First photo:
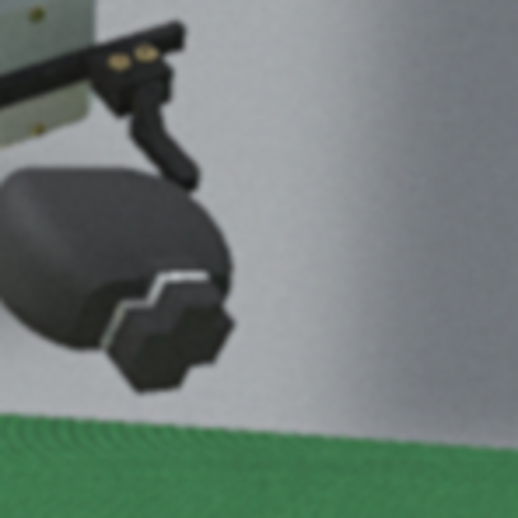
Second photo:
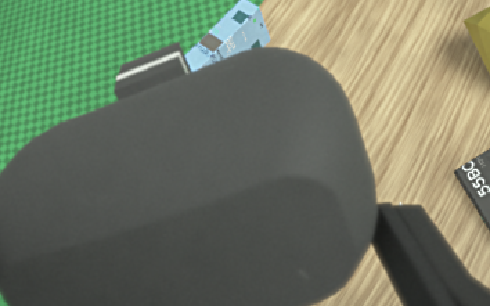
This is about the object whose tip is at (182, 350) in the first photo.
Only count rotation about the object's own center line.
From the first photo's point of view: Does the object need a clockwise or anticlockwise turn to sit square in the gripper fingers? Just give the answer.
Anticlockwise
